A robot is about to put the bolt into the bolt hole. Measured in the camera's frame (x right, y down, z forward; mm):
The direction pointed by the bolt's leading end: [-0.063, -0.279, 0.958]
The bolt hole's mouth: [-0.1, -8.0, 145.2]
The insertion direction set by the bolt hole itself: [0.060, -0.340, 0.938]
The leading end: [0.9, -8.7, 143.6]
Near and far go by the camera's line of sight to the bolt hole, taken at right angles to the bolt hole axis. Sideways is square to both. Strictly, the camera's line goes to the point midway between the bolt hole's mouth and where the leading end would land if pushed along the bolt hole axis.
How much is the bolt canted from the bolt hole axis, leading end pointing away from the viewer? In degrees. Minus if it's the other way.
5.0
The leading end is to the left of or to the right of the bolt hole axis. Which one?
Right
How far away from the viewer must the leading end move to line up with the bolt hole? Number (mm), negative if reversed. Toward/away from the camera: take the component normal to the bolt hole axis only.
1.4
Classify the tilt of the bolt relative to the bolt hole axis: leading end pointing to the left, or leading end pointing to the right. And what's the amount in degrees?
6.2° left
